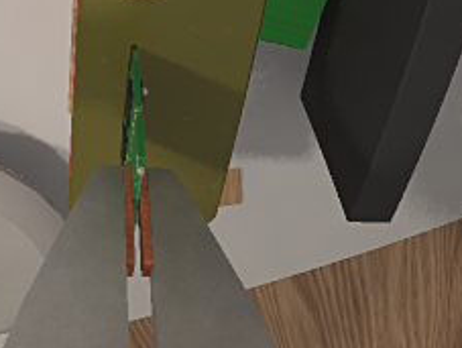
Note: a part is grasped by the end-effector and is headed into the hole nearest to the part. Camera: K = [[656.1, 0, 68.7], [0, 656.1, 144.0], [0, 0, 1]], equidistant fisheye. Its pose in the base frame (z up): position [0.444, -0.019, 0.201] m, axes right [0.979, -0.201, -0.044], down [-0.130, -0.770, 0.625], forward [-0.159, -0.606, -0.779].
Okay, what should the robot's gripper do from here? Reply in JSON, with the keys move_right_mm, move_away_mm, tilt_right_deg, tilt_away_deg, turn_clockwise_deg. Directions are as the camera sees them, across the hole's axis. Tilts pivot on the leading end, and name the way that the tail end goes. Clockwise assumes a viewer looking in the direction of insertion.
{"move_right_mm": 0.0, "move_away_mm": 0.0, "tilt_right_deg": 0, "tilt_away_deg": 0, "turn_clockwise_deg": 0}
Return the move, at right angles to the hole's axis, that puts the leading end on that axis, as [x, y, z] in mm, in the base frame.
[0.0, 0.0, 0.0]
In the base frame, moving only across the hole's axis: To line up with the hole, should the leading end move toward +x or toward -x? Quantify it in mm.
0 mm
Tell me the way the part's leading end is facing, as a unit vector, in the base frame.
[0.01, 0.00, -1.00]
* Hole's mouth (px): x=129, y=90
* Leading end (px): x=130, y=93
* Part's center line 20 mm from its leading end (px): x=132, y=138
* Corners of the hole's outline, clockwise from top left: x=131, y=45, x=138, y=46, x=128, y=131, x=122, y=130
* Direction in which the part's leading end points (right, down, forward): [0.05, -0.63, 0.78]
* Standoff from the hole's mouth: 2 mm
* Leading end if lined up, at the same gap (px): x=130, y=93
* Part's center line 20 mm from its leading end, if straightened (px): x=132, y=137
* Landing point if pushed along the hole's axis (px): x=130, y=90
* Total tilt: 0.4°
